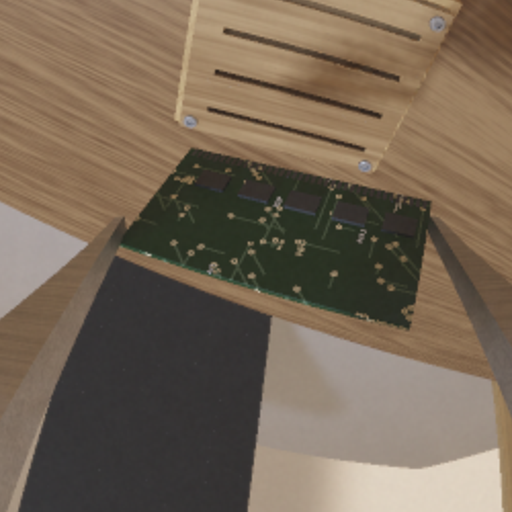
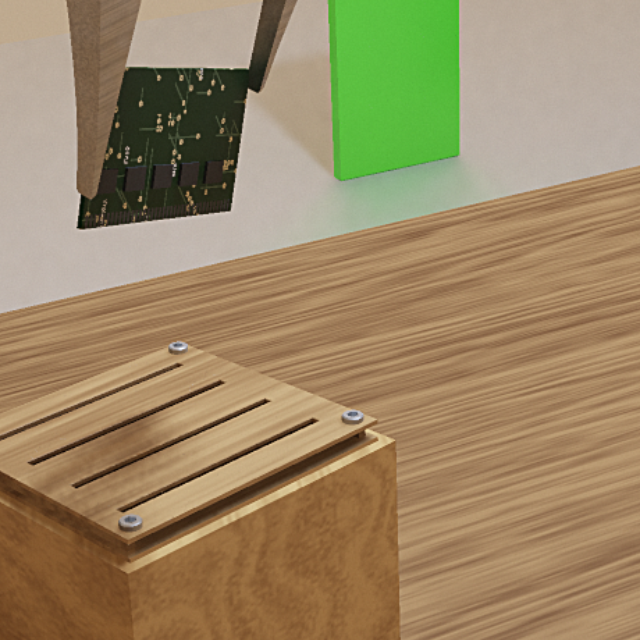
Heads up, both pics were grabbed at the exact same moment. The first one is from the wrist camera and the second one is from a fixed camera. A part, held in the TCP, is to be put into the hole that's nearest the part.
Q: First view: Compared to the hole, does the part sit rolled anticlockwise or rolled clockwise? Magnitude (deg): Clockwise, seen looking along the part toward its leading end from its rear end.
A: 15° anticlockwise
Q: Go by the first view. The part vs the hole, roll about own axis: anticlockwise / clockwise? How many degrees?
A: 15° anticlockwise
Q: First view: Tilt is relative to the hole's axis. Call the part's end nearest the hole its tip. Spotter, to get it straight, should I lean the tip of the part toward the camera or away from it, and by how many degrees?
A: Toward the camera, 4°
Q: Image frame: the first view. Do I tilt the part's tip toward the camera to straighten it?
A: Yes.
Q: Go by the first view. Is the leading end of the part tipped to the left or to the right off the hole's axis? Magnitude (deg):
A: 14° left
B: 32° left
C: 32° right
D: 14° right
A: D
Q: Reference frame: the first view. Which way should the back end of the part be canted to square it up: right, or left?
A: It should be canted right.
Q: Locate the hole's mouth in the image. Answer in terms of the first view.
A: (314, 54)
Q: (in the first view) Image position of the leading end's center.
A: (305, 174)
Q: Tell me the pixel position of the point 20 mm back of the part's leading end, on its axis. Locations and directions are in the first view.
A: (284, 218)
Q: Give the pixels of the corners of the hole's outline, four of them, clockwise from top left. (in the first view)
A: (224, 27), (401, 77), (398, 82), (223, 34)
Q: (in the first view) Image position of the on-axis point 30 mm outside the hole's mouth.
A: (311, 94)
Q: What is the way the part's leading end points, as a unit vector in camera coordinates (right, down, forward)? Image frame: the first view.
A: [0.33, -0.60, 0.73]
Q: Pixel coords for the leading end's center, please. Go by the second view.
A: (158, 219)
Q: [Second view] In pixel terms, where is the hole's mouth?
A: (175, 440)
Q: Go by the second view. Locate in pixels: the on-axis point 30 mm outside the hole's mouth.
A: (168, 353)
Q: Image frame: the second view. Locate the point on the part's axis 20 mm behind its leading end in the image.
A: (167, 152)
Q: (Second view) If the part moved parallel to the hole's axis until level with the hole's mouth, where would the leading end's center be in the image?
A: (175, 441)
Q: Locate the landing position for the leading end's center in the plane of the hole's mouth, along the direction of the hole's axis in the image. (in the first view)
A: (314, 53)
